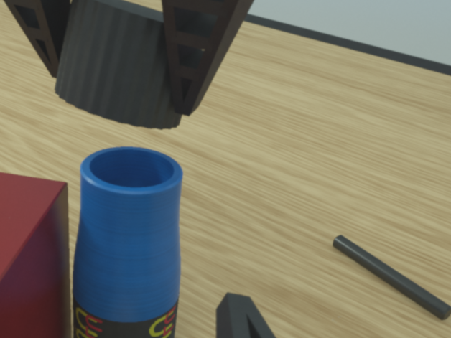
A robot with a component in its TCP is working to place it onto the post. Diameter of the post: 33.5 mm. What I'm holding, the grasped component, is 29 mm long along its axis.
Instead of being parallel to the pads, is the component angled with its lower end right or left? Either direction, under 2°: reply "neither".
Left
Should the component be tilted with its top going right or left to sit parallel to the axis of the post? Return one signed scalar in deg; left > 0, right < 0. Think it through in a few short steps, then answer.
Lower end at (118, 106)
20 mm back along its center line: (134, 41)
If it were straight, that would be at (120, 40)
The difference has a component of 13.8 px right
At about 3.38 px/mm, that's 13.8 / 3.38 = 4.1 mm
Its top leans asin(4.1 / 20) = 12° that way, so its lower end points left
Final answer: +12
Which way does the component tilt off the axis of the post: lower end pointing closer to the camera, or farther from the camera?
Closer
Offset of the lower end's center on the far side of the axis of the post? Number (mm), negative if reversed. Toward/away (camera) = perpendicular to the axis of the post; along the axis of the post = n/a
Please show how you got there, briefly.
Lower end at (118, 106), post at (132, 167)
Gap along the axis ≈ 18.0 mm
Pushed straight on, it lands at (116, 158)
Its miss has a component of 8.2 px farther from the camera
Scale that way ≈ 1.35 px/mm
Offset = 8.2 / 1.35 = 6.1 mm
Final answer: +6.1
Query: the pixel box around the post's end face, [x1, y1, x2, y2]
[82, 146, 181, 191]
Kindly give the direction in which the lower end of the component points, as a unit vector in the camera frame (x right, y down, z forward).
[-0.28, 0.86, 0.42]
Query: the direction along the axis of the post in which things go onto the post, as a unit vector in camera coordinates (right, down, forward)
[-0.09, 0.82, 0.57]
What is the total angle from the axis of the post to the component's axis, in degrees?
14
